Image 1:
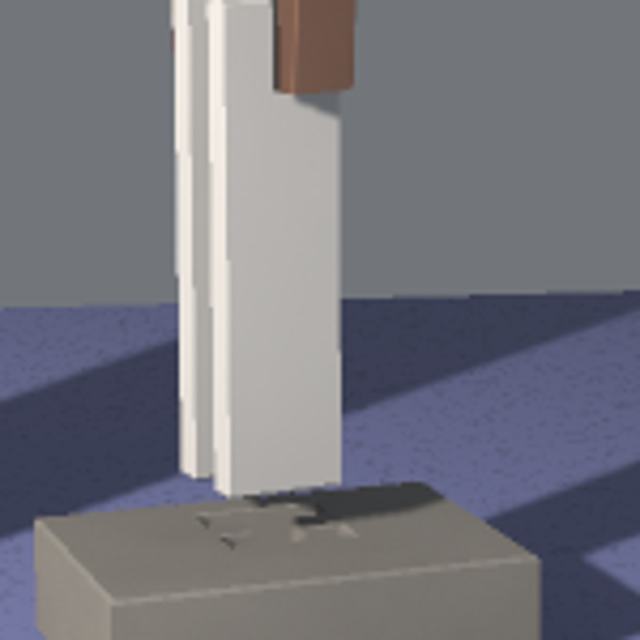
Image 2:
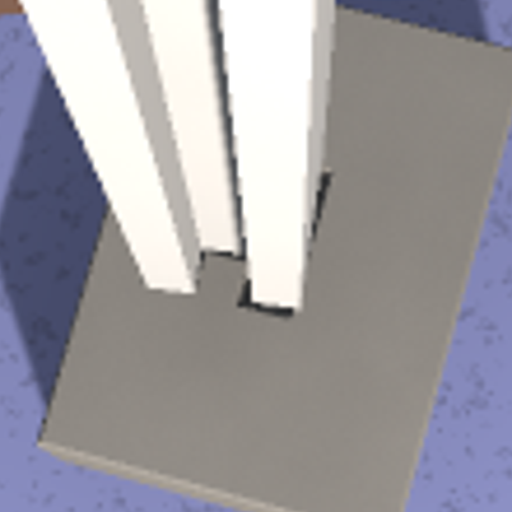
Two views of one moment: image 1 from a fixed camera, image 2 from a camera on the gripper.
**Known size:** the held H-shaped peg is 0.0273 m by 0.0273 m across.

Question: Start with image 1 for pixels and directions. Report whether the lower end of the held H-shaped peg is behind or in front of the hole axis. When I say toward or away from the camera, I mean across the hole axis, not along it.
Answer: In front
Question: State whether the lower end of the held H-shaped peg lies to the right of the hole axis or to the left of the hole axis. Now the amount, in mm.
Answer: Left, 2.9 mm
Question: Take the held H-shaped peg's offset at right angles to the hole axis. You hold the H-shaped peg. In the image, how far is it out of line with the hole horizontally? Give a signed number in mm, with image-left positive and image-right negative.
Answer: +2.9 mm
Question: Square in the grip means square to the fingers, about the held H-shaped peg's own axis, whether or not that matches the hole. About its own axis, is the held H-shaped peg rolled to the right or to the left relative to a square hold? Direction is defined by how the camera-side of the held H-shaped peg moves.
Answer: Left
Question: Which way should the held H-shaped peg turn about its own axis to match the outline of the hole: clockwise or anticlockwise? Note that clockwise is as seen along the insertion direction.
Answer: Clockwise
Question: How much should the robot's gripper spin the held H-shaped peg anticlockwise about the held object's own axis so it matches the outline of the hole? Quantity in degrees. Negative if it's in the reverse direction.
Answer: -7
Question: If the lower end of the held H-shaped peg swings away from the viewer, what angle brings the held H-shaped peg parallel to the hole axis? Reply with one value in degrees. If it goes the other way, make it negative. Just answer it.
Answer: 0
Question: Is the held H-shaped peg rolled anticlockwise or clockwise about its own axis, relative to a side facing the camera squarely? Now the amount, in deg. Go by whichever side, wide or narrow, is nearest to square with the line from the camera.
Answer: Anticlockwise, 25 degrees
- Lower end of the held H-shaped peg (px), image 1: [260, 479]
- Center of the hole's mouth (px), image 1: [273, 524]
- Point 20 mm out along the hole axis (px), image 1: [272, 439]
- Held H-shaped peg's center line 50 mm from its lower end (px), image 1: [257, 263]
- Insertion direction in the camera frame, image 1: [0.01, 0.98, 0.19]
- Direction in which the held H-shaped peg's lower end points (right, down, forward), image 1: [0.01, 0.98, 0.19]
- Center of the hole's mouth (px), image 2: [235, 224]
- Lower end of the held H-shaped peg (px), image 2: [235, 224]
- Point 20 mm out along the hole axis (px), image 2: [230, 186]
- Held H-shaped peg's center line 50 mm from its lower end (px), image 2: [219, 108]
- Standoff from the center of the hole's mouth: 11.2 mm
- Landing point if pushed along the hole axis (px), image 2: [237, 243]
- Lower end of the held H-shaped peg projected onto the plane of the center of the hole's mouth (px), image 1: [261, 527]
